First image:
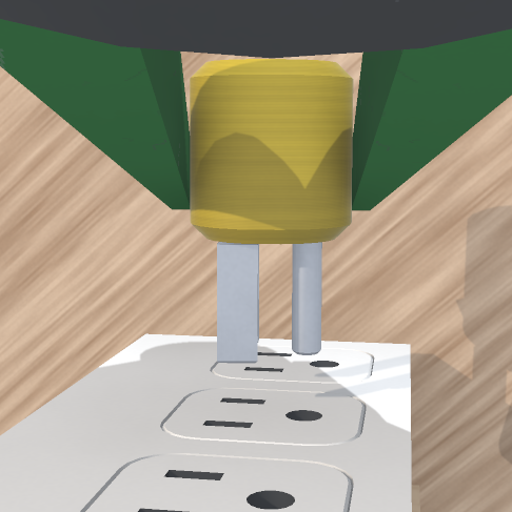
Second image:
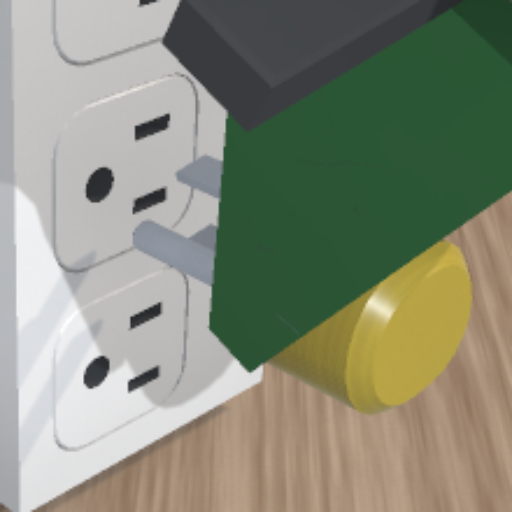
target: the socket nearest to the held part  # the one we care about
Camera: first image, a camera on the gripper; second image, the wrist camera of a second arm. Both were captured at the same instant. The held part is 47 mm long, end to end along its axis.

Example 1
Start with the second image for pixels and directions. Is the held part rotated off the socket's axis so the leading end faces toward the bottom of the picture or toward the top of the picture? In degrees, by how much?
1° down

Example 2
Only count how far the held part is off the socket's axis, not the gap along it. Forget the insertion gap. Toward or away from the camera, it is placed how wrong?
Too far away from the camera

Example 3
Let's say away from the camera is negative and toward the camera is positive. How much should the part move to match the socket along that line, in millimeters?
+2 mm

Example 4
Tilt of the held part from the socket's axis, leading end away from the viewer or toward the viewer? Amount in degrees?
1° away

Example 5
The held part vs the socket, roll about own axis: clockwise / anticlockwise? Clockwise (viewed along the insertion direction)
Anticlockwise

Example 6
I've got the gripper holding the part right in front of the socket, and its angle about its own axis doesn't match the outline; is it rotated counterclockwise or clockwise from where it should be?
It's rotated 9° counterclockwise from where it should be.
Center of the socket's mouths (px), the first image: (267, 413)
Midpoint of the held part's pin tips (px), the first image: (270, 352)
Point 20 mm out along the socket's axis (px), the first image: (268, 289)
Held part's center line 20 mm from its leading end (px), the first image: (270, 230)
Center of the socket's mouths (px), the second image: (127, 173)
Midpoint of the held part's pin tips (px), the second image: (168, 216)
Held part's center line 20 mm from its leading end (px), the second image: (268, 263)
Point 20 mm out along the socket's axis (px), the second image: (222, 219)
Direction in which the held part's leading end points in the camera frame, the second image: [-0.66, -0.34, 0.67]
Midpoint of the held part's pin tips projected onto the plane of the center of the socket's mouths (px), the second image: (127, 196)
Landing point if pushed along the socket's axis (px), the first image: (270, 406)
